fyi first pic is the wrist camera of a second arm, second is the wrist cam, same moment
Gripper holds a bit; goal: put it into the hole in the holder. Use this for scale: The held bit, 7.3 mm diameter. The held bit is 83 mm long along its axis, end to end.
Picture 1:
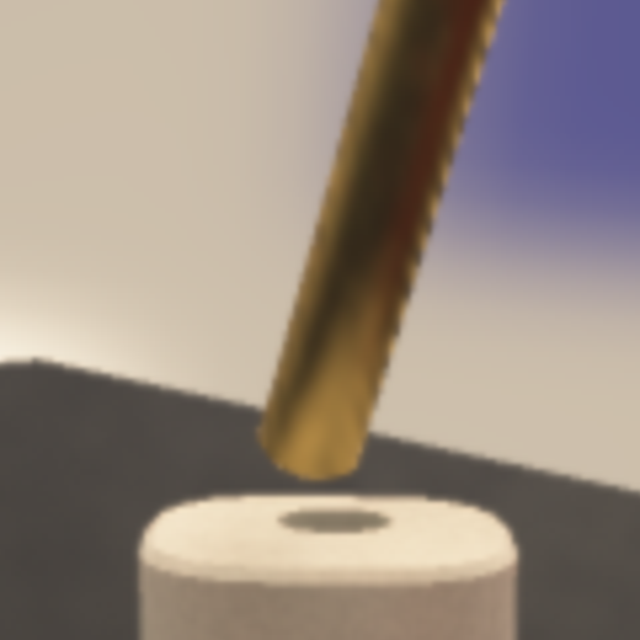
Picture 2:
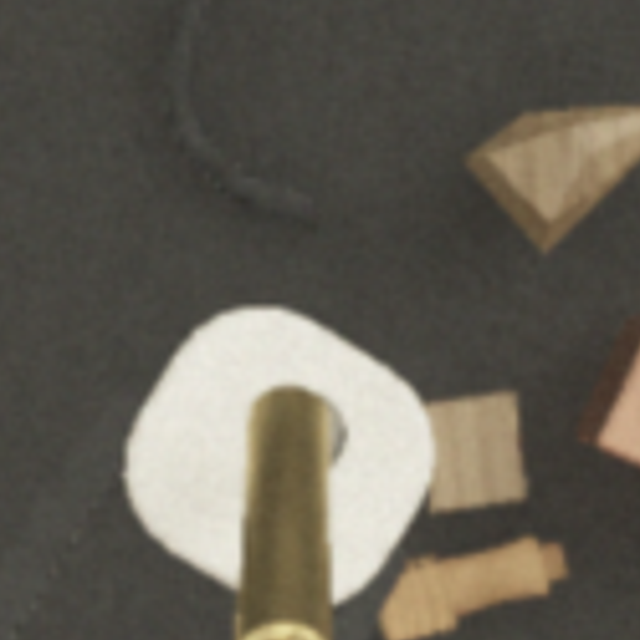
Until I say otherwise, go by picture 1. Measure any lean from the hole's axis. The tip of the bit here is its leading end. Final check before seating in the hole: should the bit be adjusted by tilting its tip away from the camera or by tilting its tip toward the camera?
It should be adjusted by tilting its tip 24.2° toward the camera.
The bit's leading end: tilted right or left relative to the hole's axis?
left
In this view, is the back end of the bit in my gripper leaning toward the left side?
No
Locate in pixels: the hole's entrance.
(334, 520)
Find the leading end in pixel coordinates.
(306, 453)
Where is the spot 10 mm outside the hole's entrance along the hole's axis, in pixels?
(335, 377)
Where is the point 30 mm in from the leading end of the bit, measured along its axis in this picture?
(422, 61)
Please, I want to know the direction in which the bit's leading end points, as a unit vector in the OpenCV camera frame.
[-0.24, 0.72, 0.65]
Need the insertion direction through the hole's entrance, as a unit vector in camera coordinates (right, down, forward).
[-0.01, 0.95, 0.30]
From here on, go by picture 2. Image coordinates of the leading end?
(288, 416)
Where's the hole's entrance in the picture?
(302, 434)
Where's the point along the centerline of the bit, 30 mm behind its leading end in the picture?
(284, 611)
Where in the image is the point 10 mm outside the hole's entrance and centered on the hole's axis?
(302, 440)
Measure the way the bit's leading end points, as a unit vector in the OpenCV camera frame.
[0.01, -0.63, 0.78]
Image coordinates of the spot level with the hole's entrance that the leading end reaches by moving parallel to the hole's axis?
(288, 414)
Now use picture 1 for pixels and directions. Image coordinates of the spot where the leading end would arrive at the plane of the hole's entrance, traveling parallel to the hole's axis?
(306, 517)
